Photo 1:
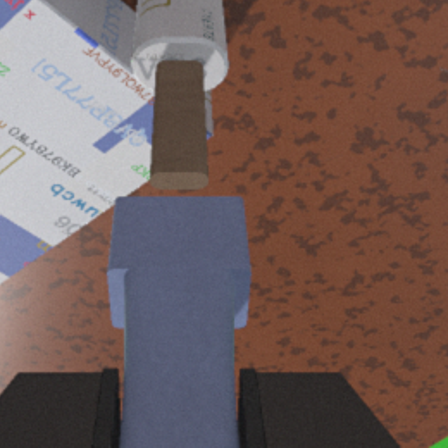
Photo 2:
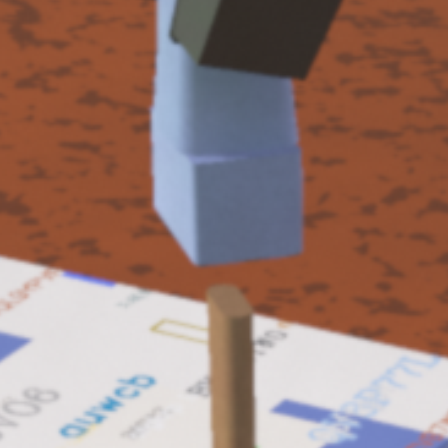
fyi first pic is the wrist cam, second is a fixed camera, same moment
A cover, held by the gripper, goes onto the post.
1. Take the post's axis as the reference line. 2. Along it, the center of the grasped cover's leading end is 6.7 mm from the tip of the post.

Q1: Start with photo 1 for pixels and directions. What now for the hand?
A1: It's lined up and straight, so slide it straight on.
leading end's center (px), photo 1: (179, 224)
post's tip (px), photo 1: (179, 180)
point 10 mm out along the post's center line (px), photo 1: (178, 247)
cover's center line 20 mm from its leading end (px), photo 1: (179, 400)
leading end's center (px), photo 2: (228, 231)
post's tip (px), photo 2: (229, 300)
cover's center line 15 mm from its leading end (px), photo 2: (223, 72)
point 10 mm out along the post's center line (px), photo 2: (226, 197)
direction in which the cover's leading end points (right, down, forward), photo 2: [-0.05, 0.87, 0.50]
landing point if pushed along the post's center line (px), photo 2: (229, 300)
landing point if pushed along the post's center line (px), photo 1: (179, 180)
